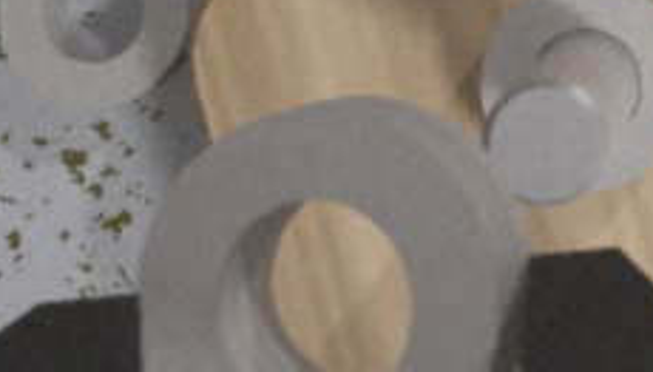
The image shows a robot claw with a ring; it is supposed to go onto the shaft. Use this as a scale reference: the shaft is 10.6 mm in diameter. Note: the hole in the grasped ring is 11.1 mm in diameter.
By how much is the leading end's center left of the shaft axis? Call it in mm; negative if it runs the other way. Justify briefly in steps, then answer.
Leading end at [363, 279], shaft at [544, 144]
Gap along the axis ≈ 46.8 mm
Pushed straight on, it lands at [497, 126]
Its miss has a component of 47.5 px left
Scale that way ≈ 12.15 px/mm
Offset = 47.5 / 12.15 = 3.9 mm
Final answer: 3.9
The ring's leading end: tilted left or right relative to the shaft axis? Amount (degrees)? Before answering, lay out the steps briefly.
Leading end at [363, 279]
10 mm back along its center line: [283, 321]
If it were straight, that would be at [318, 332]
The difference has a component of 35.5 px left
At about 19.46 px/mm, that's 35.5 / 19.46 = 1.8 mm
Its tail end leans asin(1.8 / 10) = 10° that way, so its leading end points right
Final answer: Right, 10°
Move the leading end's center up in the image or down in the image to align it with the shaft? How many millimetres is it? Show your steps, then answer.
Leading end at [363, 279], shaft at [544, 144]
Gap along the axis ≈ 46.8 mm
Pushed straight on, it lands at [497, 126]
Its miss has a component of 17.4 px up in the image
Scale that way ≈ 12.28 px/mm
Offset = 17.4 / 12.28 = 1.4 mm
Final answer: Down, 1.4 mm
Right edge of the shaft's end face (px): [600, 144]
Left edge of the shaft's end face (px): [489, 144]
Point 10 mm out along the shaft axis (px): [526, 169]
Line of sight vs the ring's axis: 26°
